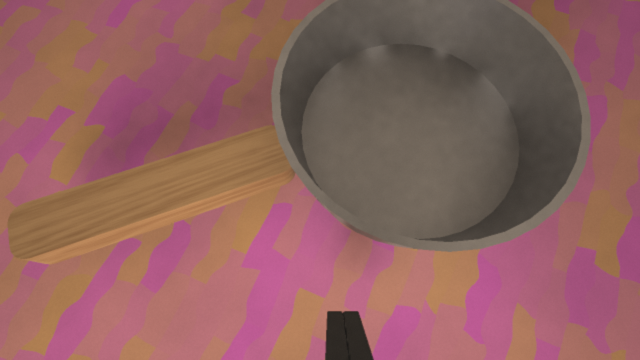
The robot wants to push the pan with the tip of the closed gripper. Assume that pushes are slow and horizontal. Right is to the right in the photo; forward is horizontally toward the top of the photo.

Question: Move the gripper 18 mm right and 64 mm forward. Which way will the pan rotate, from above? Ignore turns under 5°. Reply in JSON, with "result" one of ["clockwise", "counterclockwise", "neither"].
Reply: {"result": "neither"}

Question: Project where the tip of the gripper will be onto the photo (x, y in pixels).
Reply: (383, 163)

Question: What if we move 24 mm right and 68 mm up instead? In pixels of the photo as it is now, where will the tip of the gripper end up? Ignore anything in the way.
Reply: (492, 335)

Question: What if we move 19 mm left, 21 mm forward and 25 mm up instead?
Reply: (286, 258)

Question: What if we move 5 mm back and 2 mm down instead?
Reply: (342, 342)

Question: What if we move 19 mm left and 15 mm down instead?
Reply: (292, 326)
